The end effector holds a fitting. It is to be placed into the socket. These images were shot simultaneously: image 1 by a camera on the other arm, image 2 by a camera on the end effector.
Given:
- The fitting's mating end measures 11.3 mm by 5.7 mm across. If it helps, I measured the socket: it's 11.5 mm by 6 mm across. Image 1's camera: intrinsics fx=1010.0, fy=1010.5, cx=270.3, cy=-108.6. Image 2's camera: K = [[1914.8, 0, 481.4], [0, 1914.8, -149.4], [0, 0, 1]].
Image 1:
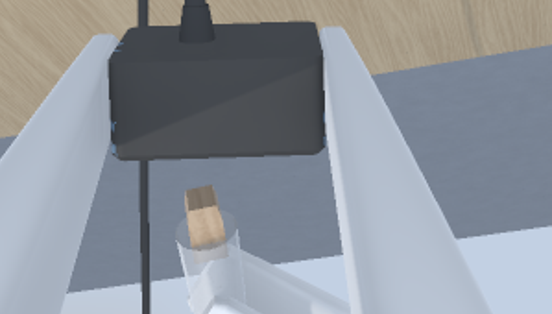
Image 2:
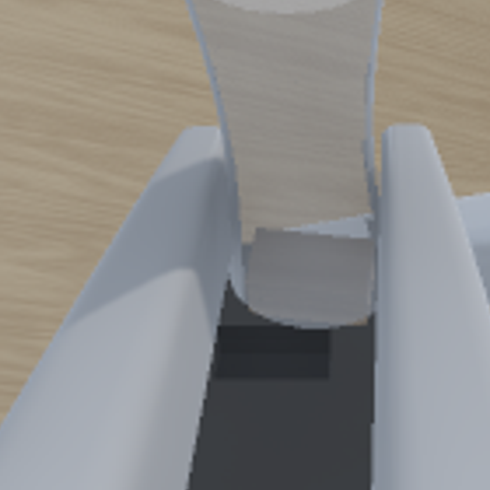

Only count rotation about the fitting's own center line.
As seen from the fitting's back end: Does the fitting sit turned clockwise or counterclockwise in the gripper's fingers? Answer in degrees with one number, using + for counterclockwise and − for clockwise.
-7
